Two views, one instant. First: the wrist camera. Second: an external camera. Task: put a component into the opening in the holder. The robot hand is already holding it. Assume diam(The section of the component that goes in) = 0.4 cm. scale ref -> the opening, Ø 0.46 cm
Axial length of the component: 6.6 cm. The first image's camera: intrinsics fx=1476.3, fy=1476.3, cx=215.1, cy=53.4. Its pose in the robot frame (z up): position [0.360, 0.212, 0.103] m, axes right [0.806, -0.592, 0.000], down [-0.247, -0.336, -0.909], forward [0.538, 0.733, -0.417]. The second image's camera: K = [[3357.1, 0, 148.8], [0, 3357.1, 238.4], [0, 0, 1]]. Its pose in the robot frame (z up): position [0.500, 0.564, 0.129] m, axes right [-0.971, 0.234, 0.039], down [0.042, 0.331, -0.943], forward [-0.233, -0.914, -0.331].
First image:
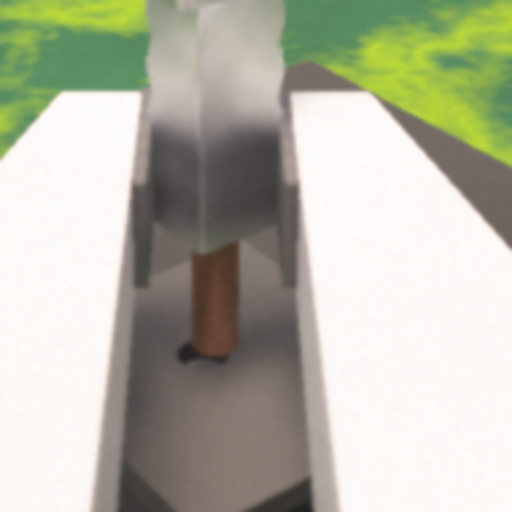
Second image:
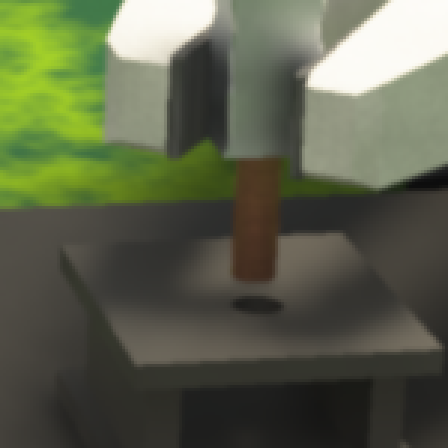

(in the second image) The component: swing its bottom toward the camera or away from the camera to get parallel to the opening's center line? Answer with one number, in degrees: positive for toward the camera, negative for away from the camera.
0.0

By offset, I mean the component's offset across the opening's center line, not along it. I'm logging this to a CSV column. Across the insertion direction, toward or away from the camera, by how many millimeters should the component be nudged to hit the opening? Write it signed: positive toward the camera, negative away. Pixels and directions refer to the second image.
1.6

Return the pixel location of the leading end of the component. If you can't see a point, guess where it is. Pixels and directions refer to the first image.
[215, 342]

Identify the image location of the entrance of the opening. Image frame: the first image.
[203, 354]

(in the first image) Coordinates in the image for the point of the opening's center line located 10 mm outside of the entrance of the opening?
[203, 255]

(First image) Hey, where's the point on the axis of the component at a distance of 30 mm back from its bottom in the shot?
[215, 18]

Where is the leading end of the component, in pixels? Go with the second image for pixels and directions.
[253, 275]

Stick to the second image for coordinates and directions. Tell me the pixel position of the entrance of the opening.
[257, 304]

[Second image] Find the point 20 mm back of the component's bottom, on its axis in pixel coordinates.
[264, 57]

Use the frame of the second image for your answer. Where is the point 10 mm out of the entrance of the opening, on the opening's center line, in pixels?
[263, 197]

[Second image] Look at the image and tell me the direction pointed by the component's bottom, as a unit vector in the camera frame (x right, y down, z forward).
[-0.04, 0.94, 0.33]

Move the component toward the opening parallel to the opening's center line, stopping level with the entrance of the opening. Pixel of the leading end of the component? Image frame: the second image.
[251, 298]

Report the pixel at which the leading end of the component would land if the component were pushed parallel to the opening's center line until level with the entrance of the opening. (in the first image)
[215, 363]
